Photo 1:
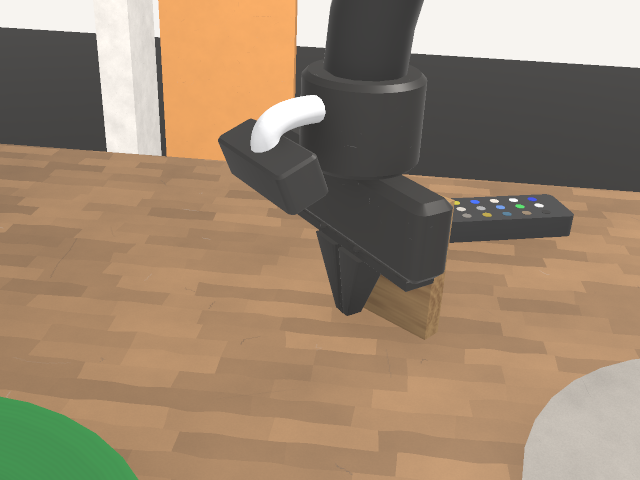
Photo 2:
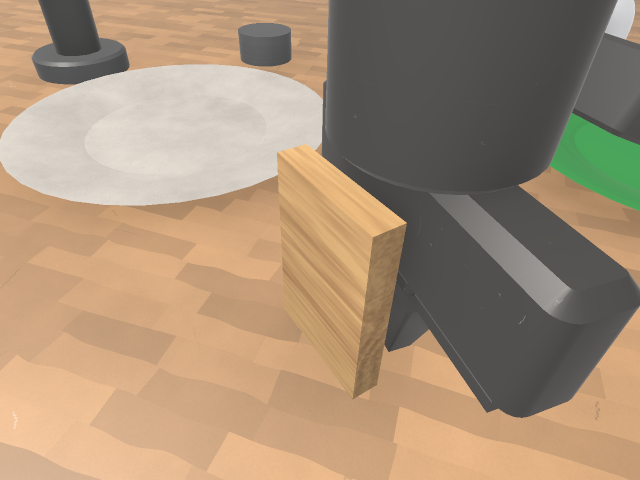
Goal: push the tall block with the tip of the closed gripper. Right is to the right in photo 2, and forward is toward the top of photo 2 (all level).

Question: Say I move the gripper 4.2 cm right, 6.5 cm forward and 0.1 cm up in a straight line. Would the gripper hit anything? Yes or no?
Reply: No
